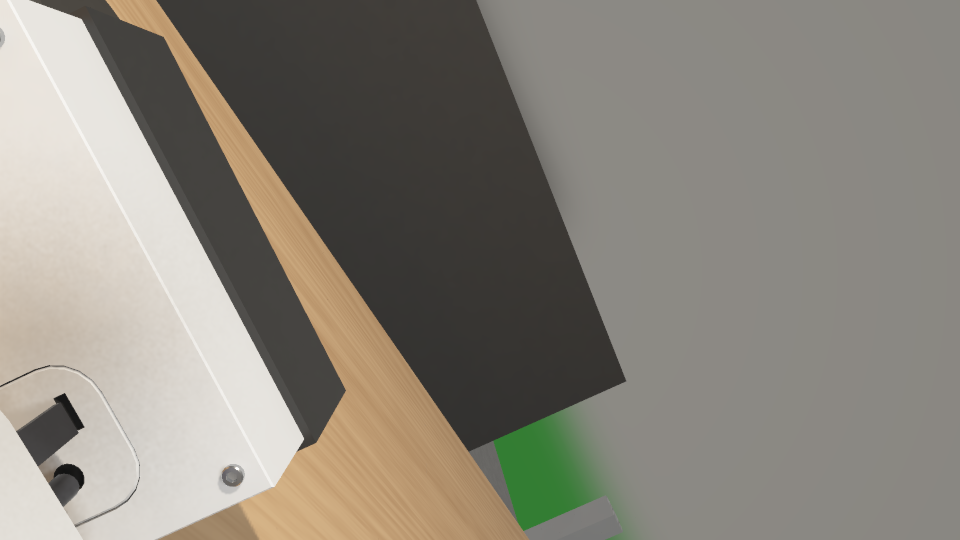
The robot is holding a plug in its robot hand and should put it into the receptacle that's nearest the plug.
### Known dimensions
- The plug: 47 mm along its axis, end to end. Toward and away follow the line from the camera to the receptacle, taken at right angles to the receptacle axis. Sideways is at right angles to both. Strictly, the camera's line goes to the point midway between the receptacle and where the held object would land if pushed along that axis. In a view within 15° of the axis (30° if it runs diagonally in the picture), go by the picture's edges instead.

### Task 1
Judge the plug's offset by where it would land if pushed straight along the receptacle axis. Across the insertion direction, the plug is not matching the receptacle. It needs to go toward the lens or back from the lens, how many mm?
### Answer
Back from the lens, 2.9 mm.

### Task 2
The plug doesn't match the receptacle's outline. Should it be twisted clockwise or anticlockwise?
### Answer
anticlockwise

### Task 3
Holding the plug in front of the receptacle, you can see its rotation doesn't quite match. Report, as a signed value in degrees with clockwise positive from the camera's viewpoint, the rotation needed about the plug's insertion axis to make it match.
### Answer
-2 degrees

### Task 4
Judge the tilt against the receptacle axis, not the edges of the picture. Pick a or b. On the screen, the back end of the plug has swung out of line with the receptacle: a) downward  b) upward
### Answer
a

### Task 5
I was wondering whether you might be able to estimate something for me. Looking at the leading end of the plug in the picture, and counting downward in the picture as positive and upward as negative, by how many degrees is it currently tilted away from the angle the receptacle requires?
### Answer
-3°

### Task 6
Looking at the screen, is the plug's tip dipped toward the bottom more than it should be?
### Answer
No
